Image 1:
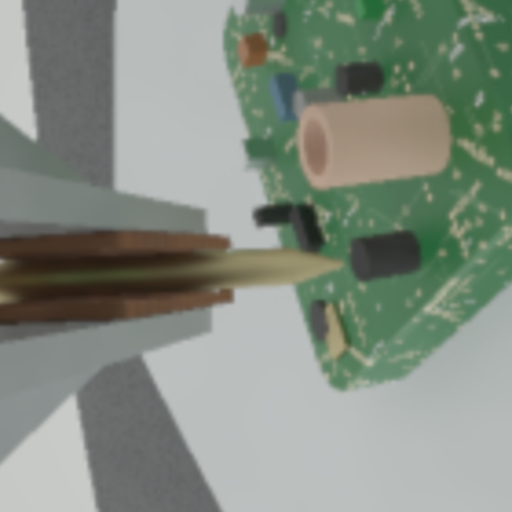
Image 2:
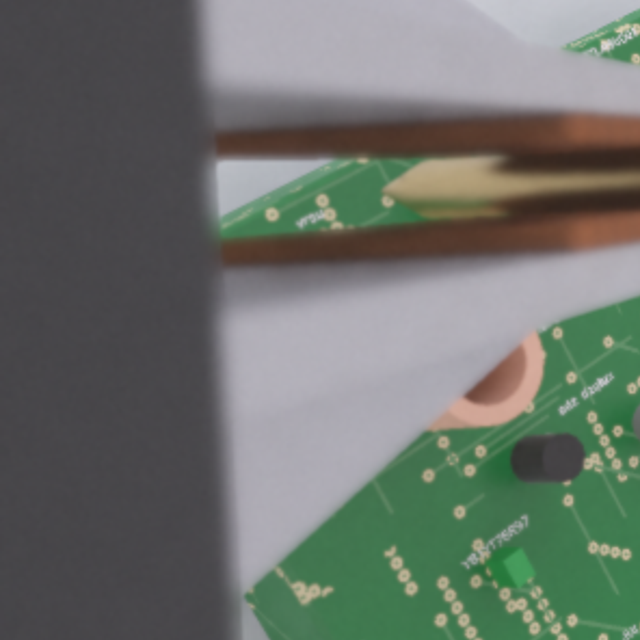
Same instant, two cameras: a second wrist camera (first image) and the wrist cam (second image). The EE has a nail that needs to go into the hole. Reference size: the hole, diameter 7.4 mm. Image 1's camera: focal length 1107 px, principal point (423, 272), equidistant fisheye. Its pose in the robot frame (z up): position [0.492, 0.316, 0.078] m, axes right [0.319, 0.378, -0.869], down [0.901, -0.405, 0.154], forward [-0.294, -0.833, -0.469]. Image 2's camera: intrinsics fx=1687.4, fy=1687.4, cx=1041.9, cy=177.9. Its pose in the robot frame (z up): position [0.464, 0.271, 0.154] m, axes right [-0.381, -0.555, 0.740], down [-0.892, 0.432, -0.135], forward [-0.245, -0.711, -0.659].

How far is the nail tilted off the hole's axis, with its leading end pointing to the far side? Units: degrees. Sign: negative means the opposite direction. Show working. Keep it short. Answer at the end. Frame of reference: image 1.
If it were straight, the nail would be seen about 66° from end-on
It's seen about 69° from end-on
Its rear end leans 69 - 66 = 3° to the far side, so its leading end points to the near side
=> -3
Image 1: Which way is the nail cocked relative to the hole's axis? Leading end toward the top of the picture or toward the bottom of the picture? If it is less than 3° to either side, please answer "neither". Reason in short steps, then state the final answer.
Leading end at (342, 263)
30 mm back along its center line: (91, 276)
If it were straight, that would be at (96, 305)
The difference has a component of 28.4 px toward the top of the picture
At about 9.08 px/mm, that's 28.4 / 9.08 = 3.1 mm
Its rear end leans asin(3.1 / 30) = 6° that way, so its leading end points toward the bottom of the picture
=> down
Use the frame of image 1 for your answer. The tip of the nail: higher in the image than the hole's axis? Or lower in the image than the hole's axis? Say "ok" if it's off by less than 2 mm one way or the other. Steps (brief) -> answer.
Leading end at (342, 263), hole at (315, 146)
Gap along the axis ≈ 2.5 mm
Pushed straight in, it lands at (360, 260)
Its miss has a component of 118.8 px toward the bottom of the picture
Scale that way ≈ 8.09 px/mm
Offset = 118.8 / 8.09 = 14.7 mm
=> lower
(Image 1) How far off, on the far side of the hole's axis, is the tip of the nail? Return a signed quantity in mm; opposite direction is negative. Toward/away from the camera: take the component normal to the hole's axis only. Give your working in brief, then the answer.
Image 1: leading end at (342, 263), hole at (315, 146)
Image 2: leading end at (385, 191), hole at (487, 362)
Let g be the gap along the axis, d the offset away from image 1's camera, and s the offset downward in image 1
s ≈ 14.7 mm
In image 1 it looks -1.6 mm out along the axis: 0.92 g + 0.4 d - 0.02 s = -1.6
In image 2 it looks -6.5 mm out along the axis: 0.5 g + 0.87 d = -6.5
Solving: g = 2.4 mm, d = -8.9 mm
=> -8.9
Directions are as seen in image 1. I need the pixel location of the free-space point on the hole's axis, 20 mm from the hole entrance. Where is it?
(164, 165)
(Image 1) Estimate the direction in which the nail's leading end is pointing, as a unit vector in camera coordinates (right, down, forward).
[0.90, -0.05, 0.43]
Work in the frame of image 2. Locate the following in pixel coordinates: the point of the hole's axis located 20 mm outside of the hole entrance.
(622, 346)
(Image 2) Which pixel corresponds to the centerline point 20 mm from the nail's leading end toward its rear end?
(532, 184)
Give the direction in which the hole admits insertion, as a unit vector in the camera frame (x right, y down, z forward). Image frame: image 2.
[-0.74, 0.13, 0.66]
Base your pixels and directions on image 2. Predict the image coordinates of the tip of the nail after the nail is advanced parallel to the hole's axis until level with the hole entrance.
(371, 195)
